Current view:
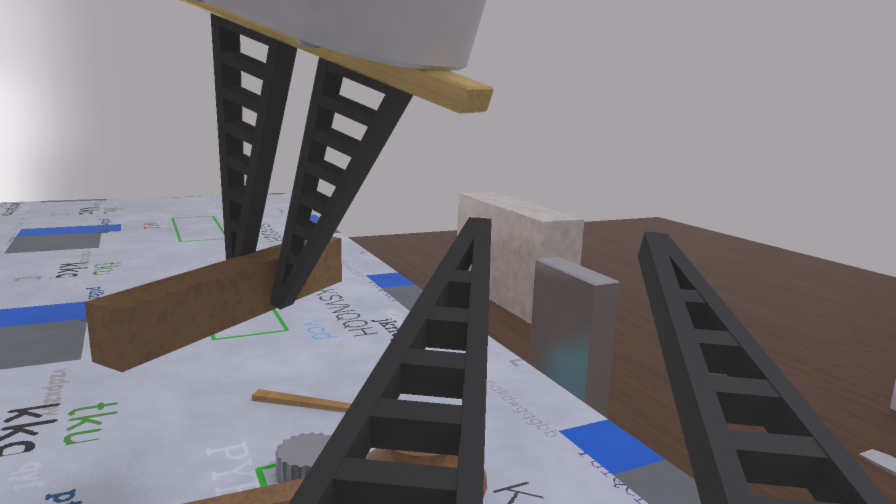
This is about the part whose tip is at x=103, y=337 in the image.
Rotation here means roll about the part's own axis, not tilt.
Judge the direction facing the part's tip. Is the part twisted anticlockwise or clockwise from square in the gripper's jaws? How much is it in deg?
Anticlockwise, 17 deg
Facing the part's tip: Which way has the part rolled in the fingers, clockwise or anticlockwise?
Anticlockwise
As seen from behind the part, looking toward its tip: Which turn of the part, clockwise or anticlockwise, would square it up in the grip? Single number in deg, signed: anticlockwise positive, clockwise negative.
17
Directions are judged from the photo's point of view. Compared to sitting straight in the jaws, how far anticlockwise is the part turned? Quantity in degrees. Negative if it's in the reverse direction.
17
